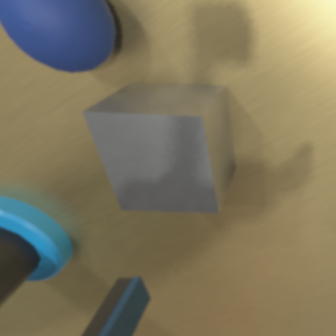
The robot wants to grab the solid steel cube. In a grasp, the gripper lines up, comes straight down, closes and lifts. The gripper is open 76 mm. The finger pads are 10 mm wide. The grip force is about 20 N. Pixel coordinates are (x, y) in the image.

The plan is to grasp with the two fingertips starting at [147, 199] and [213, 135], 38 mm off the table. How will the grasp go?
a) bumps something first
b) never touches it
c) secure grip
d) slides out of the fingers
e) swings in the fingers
a
